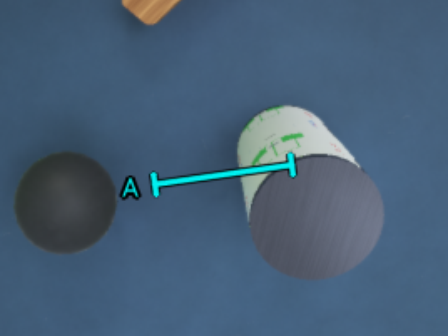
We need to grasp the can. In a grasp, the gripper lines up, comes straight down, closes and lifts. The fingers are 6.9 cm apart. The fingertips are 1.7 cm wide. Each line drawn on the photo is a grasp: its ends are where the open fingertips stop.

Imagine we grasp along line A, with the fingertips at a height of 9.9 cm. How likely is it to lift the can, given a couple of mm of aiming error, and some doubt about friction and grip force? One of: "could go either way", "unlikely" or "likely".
unlikely
